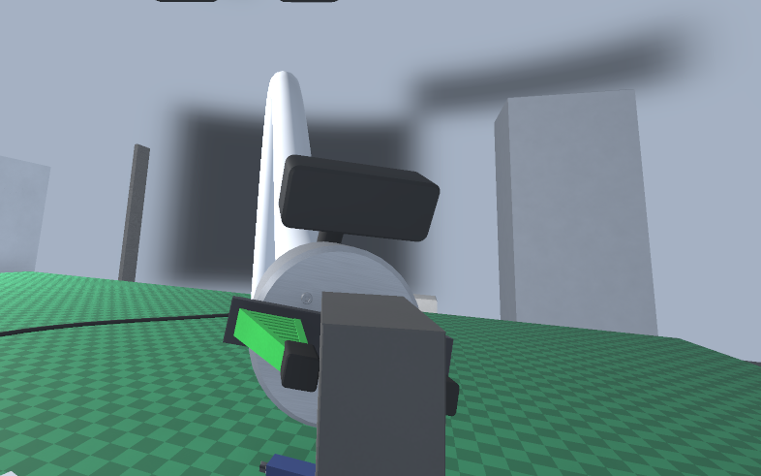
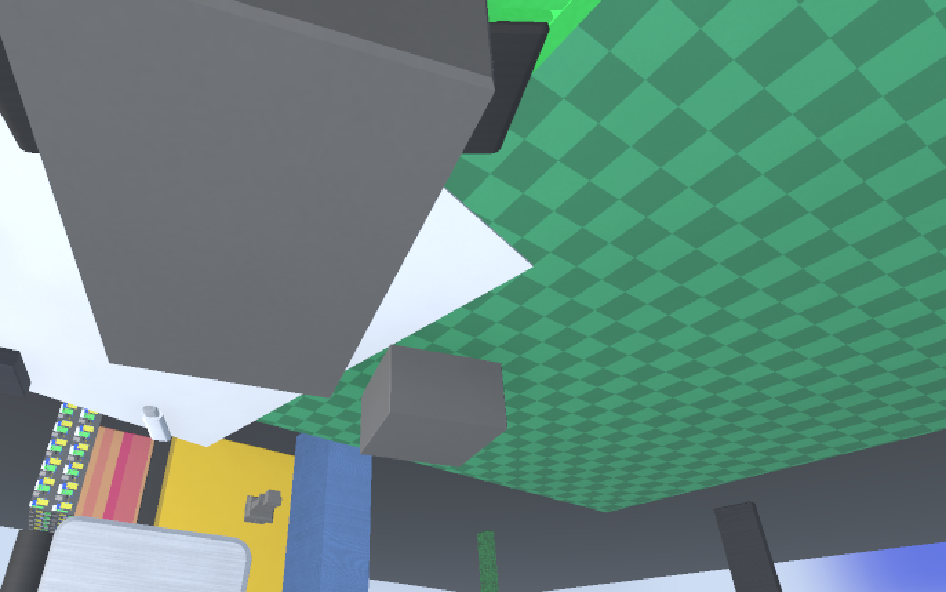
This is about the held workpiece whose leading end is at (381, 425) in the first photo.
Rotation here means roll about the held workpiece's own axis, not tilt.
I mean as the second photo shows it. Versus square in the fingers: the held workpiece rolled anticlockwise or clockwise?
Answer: clockwise

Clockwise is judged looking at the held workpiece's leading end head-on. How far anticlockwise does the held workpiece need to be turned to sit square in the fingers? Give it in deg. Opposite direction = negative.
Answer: -9
